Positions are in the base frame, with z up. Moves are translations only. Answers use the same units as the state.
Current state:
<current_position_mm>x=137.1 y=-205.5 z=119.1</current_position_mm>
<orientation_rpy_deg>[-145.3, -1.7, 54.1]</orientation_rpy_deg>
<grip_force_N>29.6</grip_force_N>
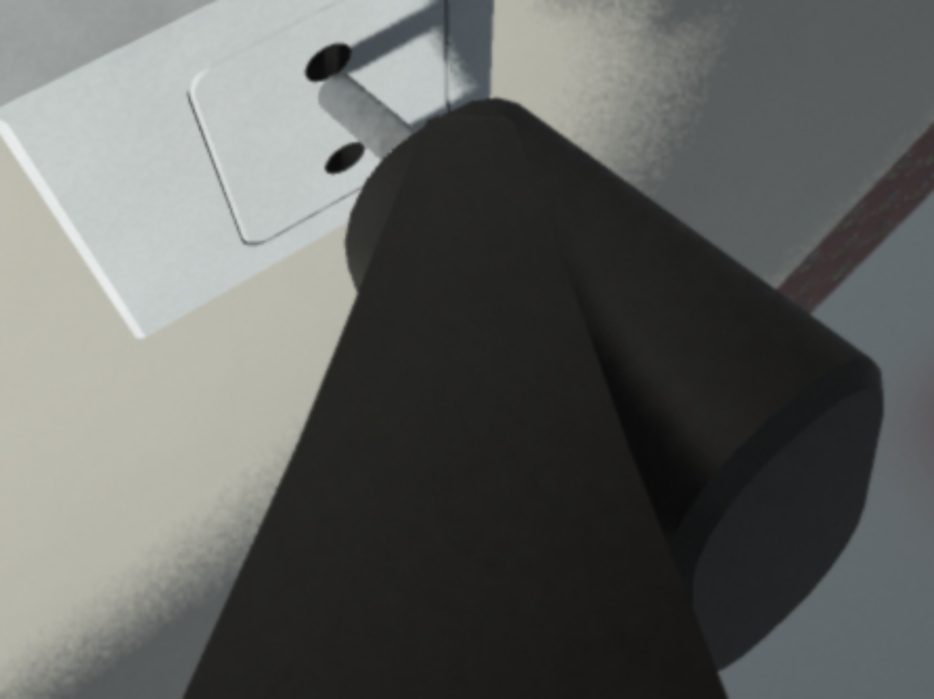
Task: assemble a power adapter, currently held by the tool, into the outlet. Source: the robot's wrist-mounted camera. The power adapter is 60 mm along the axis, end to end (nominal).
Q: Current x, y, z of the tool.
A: x=137.1 y=-205.5 z=119.1
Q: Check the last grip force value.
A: 29.6 N
